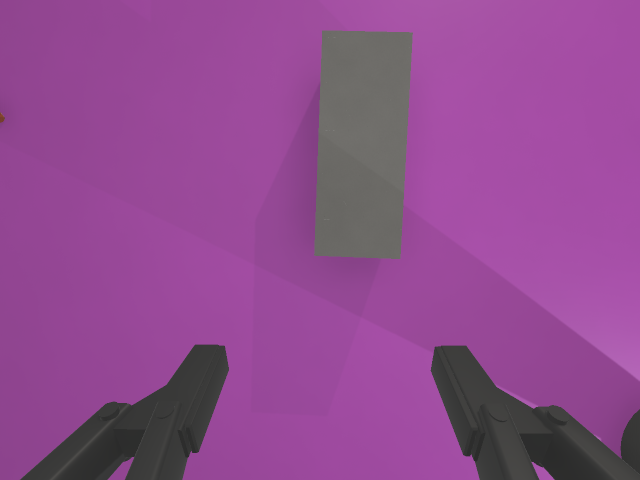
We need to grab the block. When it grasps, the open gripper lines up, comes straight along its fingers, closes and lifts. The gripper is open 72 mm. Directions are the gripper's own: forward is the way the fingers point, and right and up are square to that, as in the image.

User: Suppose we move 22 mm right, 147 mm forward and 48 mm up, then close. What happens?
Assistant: It's held firmly, and lifts cleanly.

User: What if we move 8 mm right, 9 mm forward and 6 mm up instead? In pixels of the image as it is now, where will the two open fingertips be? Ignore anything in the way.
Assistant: (254, 327) and (448, 327)

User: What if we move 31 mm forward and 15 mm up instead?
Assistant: (244, 275) and (413, 274)
